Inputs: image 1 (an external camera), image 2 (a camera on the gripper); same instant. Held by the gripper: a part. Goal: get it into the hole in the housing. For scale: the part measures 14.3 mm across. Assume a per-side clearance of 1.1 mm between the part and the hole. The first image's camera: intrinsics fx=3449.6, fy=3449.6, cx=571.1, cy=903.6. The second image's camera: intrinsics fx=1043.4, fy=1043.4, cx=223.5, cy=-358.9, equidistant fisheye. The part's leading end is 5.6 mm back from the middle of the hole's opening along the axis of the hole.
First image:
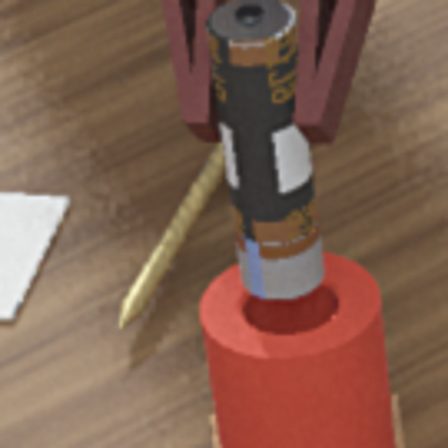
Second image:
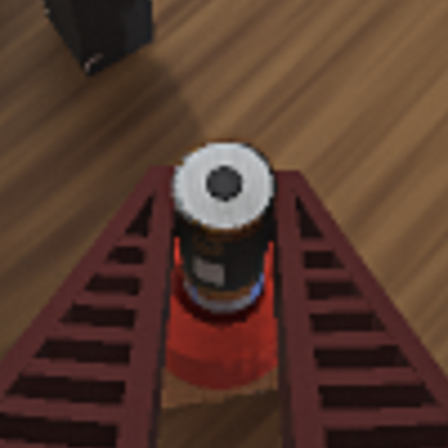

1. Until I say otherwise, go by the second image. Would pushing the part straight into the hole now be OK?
Yes. It's lined up and straight, so guide it straight in.
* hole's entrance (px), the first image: (290,303)
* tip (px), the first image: (283,276)
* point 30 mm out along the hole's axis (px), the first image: (271,154)
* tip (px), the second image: (223,275)
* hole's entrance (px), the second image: (219,282)
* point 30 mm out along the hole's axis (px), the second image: (219,237)
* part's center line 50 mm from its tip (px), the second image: (224,184)
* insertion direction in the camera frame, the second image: [0.00, 0.76, 0.65]
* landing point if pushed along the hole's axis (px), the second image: (223,283)
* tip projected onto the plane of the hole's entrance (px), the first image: (286,302)
